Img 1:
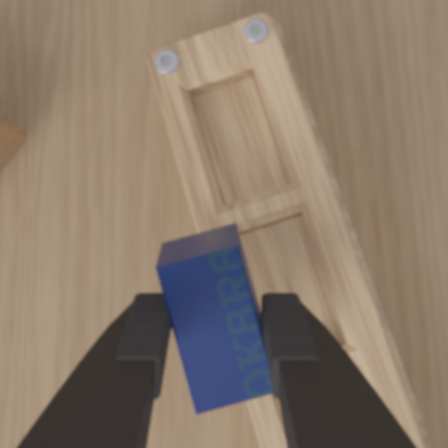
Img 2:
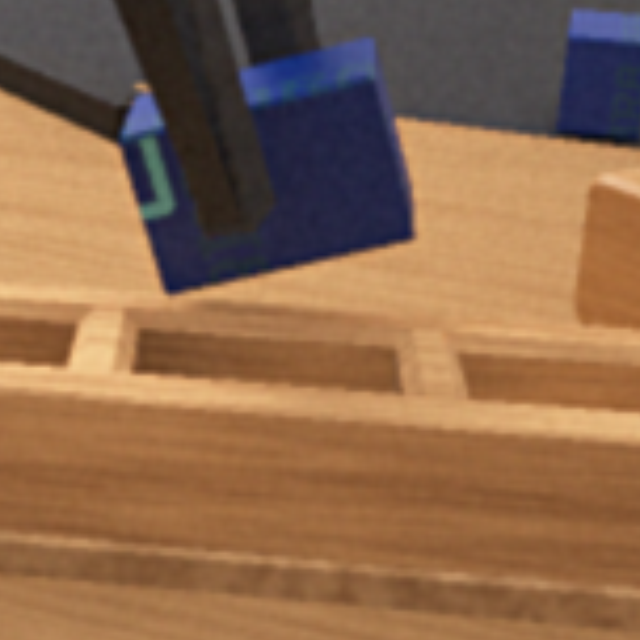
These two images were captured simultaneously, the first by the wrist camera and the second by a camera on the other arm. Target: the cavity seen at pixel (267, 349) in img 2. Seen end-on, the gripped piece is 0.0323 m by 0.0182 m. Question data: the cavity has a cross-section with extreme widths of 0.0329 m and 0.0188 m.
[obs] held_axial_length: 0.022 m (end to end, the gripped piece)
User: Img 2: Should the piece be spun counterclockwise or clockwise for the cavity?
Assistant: Counterclockwise

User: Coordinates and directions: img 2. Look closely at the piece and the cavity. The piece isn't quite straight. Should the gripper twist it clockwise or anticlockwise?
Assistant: anticlockwise

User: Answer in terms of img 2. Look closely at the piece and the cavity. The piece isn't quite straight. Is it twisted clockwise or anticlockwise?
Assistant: clockwise

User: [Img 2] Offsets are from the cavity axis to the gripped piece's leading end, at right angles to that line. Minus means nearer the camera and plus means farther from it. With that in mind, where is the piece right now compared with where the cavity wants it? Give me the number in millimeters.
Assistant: +16 mm

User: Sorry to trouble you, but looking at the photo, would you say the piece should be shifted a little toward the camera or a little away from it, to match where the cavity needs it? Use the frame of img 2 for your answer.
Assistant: toward

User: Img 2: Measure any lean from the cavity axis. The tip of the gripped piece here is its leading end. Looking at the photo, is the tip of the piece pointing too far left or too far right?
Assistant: It's pointing too far right.

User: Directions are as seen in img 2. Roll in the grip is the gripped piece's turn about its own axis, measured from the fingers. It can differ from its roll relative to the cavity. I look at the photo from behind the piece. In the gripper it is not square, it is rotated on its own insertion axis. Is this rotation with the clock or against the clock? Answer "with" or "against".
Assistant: against

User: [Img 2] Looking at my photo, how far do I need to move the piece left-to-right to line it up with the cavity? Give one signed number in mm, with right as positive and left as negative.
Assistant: -2 mm

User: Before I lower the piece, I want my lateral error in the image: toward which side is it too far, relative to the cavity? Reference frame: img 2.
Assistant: The right.

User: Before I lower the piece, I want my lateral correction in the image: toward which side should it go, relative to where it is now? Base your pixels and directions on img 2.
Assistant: The left.
